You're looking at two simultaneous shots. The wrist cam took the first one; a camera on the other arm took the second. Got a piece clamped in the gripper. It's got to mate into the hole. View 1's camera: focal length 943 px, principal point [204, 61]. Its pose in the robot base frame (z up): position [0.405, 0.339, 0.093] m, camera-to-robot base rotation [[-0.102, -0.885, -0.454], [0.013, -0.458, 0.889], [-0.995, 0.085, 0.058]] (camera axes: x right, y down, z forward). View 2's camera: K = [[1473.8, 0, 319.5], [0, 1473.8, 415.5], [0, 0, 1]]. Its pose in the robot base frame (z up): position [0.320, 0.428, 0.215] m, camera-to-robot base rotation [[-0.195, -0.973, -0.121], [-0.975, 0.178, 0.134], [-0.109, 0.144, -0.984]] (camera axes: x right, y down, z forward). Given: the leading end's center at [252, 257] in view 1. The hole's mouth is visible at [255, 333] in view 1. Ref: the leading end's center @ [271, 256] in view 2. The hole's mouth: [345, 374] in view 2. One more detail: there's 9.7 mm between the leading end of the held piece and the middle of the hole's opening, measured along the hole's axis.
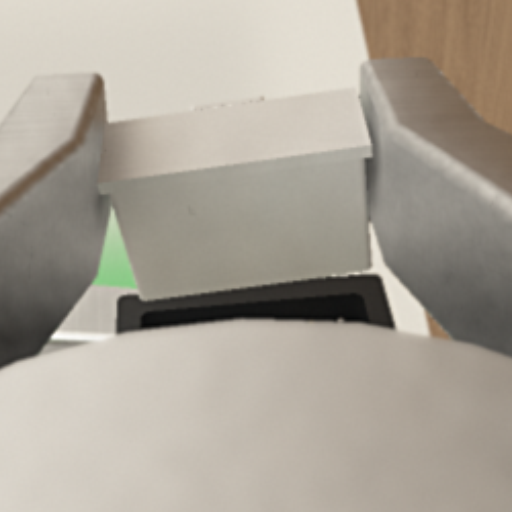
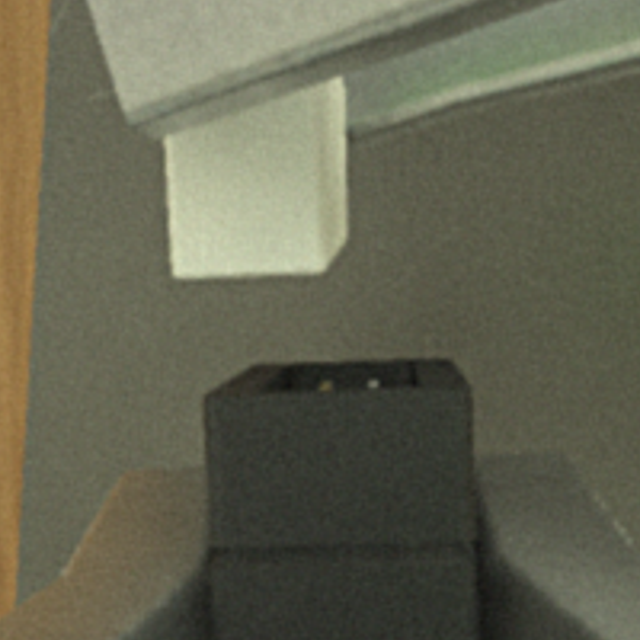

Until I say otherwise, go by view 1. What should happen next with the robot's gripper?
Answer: Tilt the piece's back end 6° right, pivoting on its leading end. Move the piece 5.7 mm toward the camera. Then push it straight in.

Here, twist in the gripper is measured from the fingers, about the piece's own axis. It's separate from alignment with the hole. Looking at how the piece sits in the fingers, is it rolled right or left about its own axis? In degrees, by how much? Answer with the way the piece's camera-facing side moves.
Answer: Right, 2°

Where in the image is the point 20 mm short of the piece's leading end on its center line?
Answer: [233, 153]

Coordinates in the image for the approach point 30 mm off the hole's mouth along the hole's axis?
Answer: [250, 180]

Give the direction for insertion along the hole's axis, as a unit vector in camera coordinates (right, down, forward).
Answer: [0.05, 0.81, 0.59]

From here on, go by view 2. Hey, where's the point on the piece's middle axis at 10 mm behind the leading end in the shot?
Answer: [265, 131]

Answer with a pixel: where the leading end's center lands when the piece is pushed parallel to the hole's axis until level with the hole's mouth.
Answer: [275, 376]

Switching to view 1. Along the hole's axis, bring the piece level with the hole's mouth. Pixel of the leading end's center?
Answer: [254, 301]

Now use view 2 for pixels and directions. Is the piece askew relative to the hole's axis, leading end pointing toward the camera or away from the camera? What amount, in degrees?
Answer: Away, 6°

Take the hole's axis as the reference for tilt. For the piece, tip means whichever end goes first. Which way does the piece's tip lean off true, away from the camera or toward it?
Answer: Away
